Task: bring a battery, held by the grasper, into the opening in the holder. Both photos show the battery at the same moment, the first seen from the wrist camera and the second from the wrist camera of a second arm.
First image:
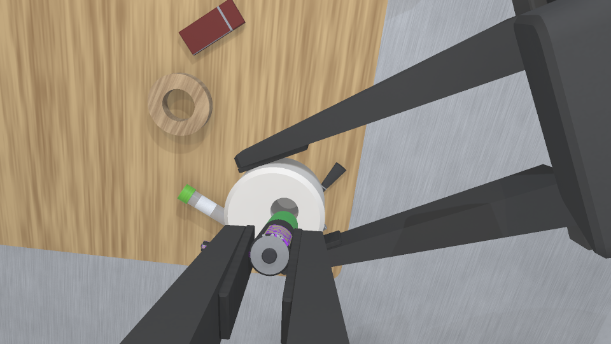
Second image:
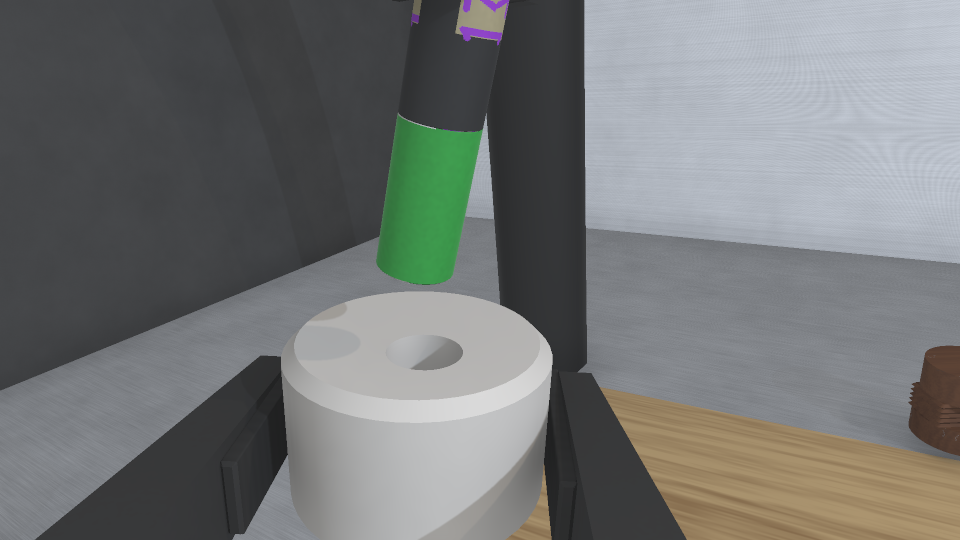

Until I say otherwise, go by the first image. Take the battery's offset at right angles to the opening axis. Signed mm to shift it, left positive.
1 mm

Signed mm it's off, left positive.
-1 mm

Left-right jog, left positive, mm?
1 mm

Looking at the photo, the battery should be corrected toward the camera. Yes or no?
Yes

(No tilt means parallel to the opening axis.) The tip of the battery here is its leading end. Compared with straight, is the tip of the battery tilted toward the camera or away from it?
The tip is tilted 11° away from the camera.

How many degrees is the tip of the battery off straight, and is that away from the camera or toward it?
11°, away from the camera
